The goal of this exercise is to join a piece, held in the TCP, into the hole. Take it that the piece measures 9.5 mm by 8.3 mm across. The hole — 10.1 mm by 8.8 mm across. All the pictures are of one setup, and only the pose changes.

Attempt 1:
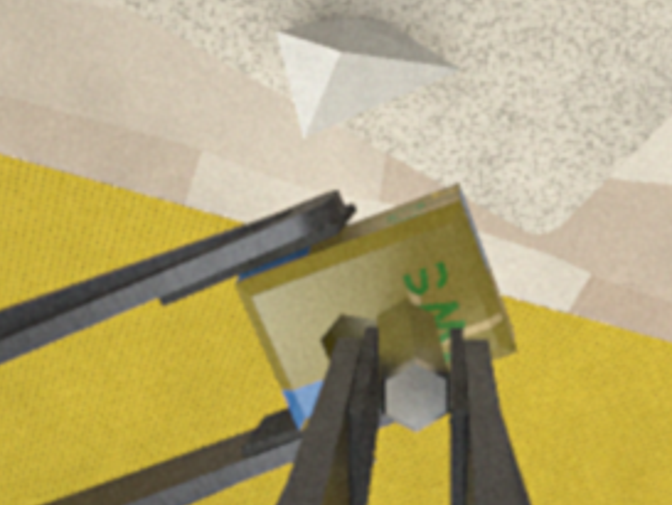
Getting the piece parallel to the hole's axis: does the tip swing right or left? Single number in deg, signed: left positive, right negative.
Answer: -4

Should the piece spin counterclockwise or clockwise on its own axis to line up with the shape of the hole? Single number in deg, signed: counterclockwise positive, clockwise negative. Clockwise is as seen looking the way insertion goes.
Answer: 21

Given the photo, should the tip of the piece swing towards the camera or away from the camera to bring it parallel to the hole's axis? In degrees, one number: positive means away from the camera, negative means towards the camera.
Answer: -2

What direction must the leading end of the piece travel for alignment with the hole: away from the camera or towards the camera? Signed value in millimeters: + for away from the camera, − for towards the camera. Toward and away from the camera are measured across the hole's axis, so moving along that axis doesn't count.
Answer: 3.7
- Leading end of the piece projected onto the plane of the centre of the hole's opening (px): (405, 328)

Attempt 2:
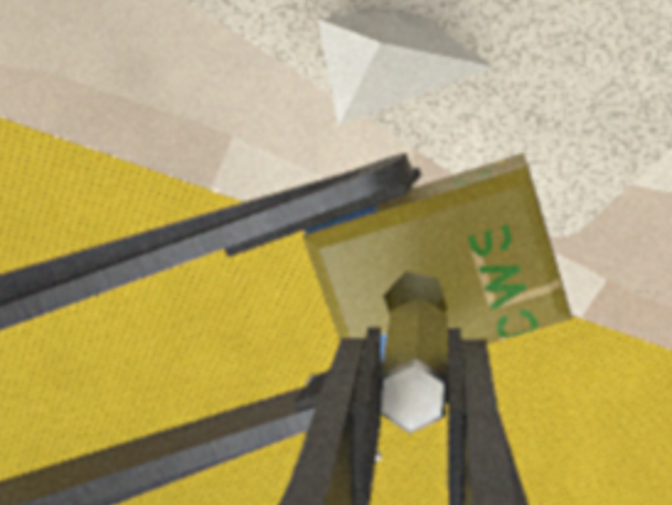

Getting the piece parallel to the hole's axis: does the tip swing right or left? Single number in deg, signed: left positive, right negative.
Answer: 0

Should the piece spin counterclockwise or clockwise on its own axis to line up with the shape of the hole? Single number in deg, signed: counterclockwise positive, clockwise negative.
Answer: 22

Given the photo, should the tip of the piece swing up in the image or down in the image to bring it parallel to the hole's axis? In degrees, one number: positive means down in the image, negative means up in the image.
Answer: 0

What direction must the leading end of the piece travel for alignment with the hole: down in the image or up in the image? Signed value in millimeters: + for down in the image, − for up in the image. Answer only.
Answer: -2.0
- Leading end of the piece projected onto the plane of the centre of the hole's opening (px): (418, 315)

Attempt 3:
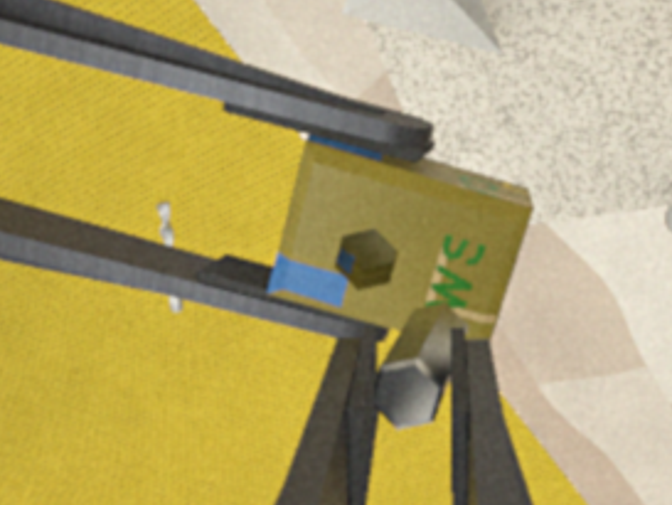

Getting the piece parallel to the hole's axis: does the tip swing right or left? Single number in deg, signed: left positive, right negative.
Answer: 7

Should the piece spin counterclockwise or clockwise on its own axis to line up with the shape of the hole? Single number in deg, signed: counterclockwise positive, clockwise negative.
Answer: -1

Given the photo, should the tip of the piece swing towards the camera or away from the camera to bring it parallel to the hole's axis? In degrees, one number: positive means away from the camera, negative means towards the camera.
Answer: -4

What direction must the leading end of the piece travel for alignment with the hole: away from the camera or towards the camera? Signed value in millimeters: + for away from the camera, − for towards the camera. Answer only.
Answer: -6.2
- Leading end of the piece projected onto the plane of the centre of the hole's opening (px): (438, 310)
